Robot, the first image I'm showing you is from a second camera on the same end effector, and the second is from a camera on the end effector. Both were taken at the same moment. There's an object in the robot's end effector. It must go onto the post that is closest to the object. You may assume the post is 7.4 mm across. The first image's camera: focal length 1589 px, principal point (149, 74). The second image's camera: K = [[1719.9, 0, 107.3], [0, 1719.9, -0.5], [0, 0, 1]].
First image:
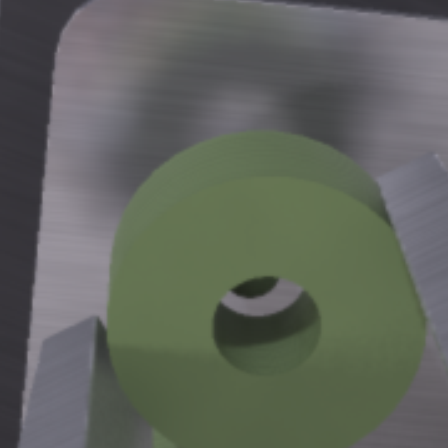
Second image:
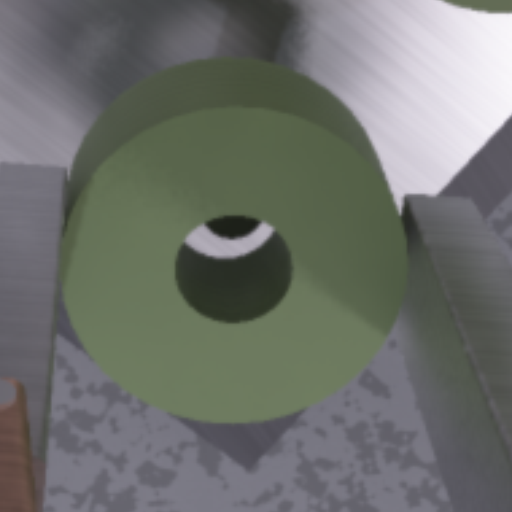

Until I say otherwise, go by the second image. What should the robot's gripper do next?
It's lined up and straight, so push it straight on.
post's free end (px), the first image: (250, 270)
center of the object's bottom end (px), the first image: (258, 269)
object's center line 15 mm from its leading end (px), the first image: (266, 323)
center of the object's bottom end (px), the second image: (225, 207)
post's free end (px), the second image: (232, 209)
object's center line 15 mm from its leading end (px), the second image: (233, 266)
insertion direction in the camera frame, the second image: [0.01, -0.29, 0.96]
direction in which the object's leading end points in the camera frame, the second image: [0.01, -0.29, 0.96]
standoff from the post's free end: 0.2 mm
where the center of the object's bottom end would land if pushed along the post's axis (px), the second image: (225, 207)
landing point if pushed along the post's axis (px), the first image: (257, 269)
